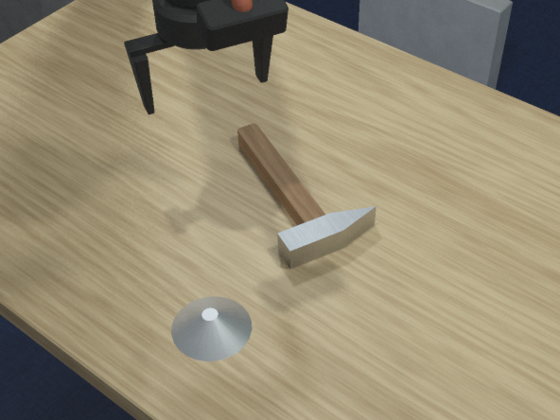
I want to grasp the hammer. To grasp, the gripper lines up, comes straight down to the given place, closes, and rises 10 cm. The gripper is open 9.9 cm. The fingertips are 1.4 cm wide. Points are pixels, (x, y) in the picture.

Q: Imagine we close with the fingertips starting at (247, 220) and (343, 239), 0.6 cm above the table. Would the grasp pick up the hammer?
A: No
